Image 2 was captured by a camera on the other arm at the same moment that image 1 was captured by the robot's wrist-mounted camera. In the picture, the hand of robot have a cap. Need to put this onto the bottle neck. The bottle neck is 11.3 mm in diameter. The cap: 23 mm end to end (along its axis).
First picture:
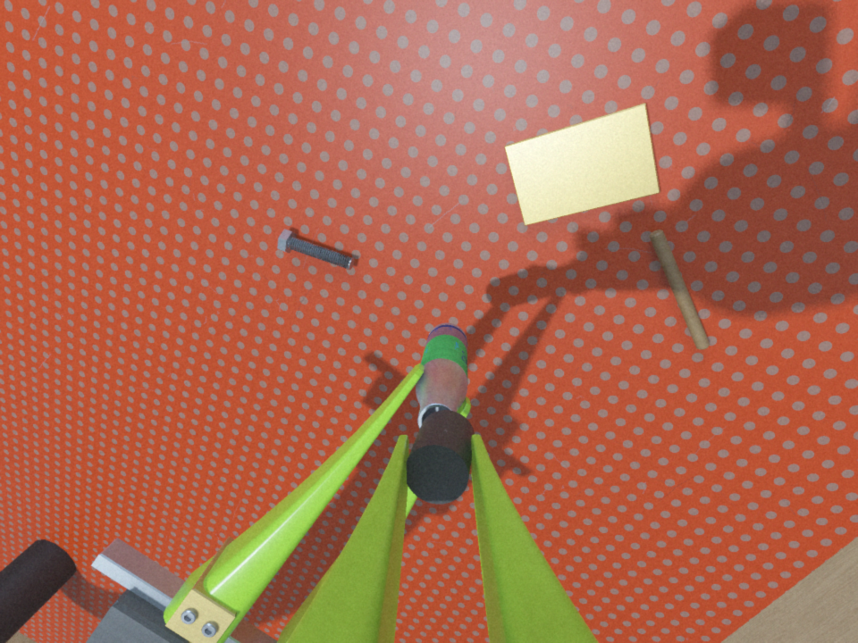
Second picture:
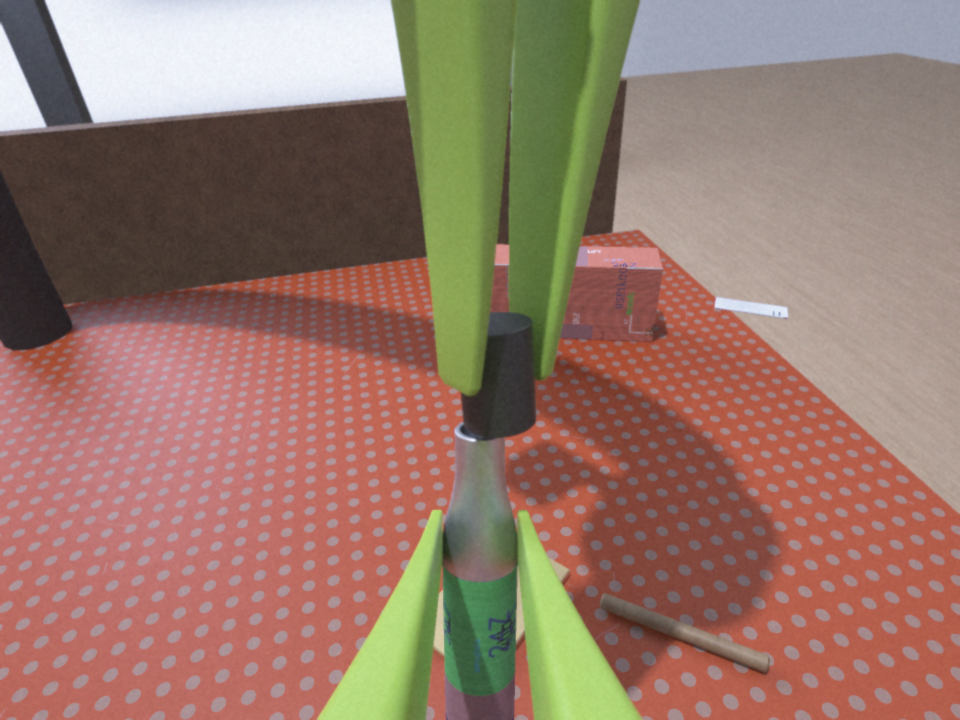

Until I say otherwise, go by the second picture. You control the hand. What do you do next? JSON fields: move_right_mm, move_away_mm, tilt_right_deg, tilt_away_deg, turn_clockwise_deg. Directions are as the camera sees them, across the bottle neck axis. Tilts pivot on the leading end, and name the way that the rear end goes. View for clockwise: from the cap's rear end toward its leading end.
{"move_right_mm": -4.4, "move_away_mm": 0.7, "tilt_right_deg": 4, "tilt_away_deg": 3, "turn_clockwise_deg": 0}
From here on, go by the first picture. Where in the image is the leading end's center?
[447, 435]
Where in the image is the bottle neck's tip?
[436, 421]
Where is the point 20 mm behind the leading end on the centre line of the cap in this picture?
[437, 469]
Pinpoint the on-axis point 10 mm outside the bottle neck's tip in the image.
[434, 436]
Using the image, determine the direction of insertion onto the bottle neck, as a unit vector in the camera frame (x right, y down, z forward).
[0.07, -0.23, 0.97]
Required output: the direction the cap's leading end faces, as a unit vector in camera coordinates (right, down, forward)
[0.15, -0.22, 0.96]
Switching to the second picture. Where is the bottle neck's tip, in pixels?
[479, 429]
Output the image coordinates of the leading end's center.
[499, 421]
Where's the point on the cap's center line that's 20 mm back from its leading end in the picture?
[494, 335]
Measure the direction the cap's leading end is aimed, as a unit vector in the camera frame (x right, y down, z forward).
[0.07, 0.93, 0.35]
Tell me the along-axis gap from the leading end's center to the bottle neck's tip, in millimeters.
2.3 mm
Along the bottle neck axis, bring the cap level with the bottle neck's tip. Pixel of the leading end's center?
[499, 430]
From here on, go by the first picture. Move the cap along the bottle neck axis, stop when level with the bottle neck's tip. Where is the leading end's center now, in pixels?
[447, 432]
